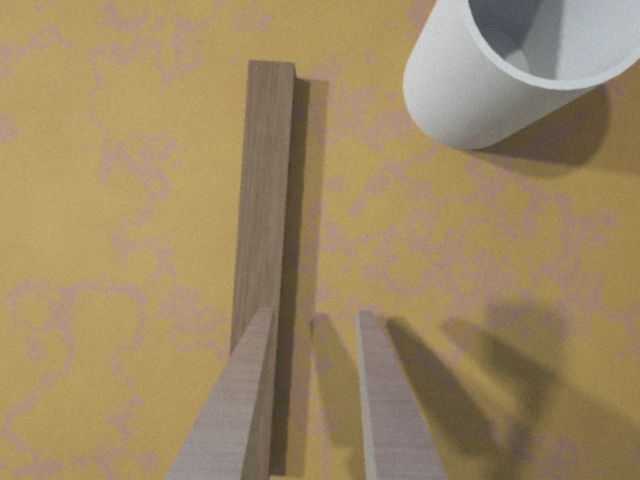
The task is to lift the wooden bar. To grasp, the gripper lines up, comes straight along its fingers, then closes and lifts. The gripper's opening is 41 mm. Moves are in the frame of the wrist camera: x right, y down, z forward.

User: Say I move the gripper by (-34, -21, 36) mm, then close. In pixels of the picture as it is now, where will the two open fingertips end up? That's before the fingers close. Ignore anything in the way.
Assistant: (228, 264) and (294, 266)

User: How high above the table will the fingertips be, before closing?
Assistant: 9 mm

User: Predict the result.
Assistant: It's held firmly, and lifts cleanly.
